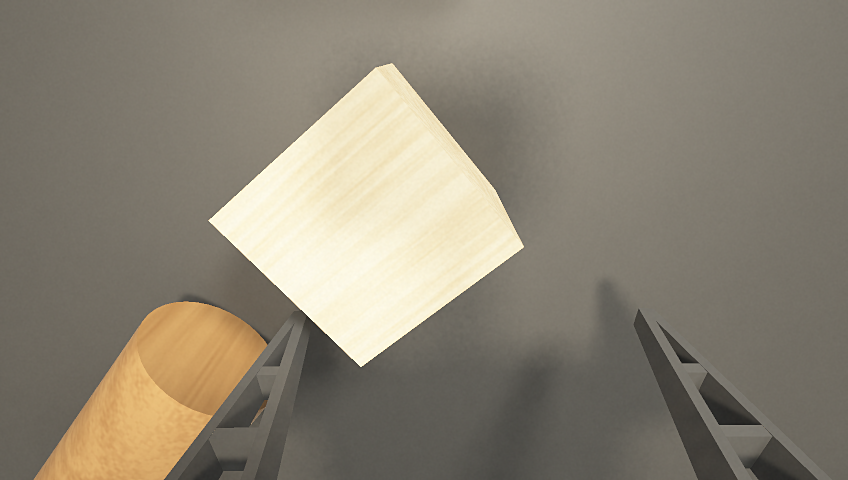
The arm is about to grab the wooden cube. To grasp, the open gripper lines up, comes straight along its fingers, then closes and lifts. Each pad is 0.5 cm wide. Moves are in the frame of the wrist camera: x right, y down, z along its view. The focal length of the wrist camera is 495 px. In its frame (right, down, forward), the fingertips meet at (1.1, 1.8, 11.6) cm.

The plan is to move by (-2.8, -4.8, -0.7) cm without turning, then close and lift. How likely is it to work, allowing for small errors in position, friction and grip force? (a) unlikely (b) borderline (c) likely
a

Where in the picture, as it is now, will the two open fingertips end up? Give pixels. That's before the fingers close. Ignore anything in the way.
(176, 106) and (523, 102)

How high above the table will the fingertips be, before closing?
2.2 cm
